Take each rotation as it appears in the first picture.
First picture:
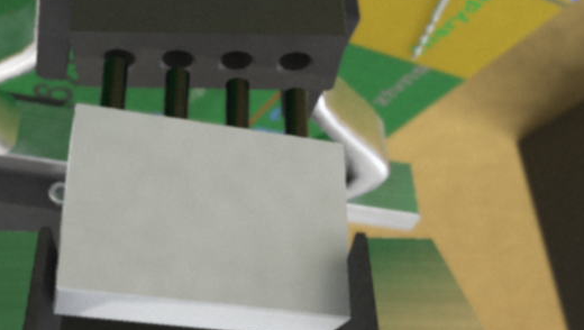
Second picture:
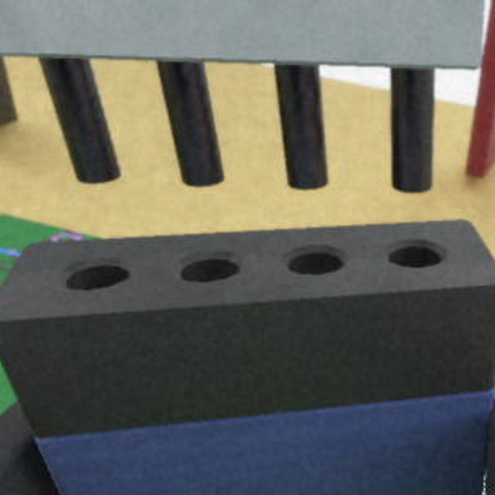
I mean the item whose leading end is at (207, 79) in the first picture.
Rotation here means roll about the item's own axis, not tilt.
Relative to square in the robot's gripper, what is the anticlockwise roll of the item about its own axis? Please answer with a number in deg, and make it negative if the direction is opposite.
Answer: -13
